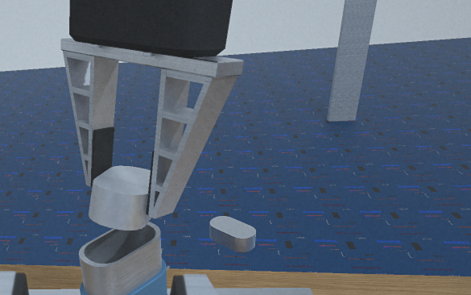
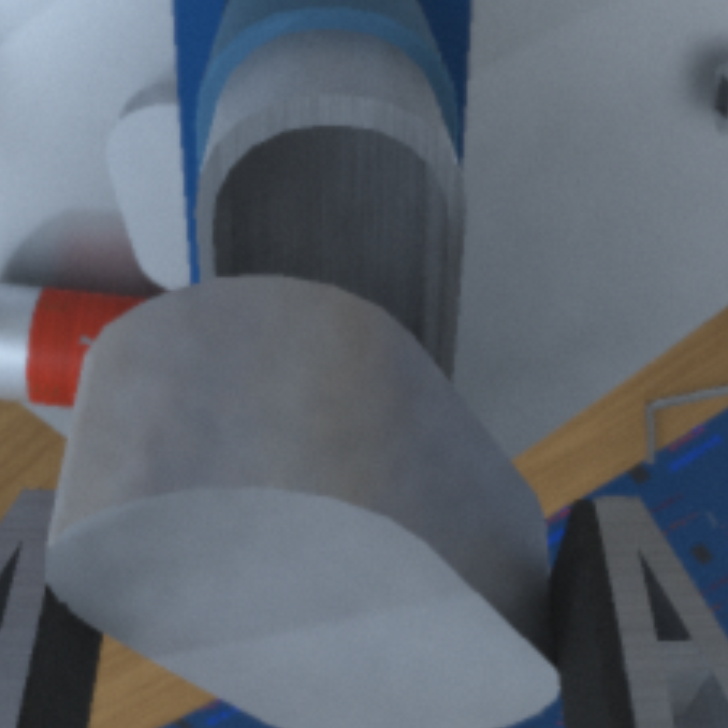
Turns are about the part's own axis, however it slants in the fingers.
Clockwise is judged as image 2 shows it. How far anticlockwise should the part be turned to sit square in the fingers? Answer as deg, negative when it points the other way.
-31
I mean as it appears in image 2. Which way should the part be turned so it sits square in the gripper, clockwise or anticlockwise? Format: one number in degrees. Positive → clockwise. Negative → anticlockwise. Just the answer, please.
31
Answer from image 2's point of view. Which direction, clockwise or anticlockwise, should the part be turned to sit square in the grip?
clockwise
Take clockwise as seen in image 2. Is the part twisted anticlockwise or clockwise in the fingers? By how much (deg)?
anticlockwise, 31 degrees
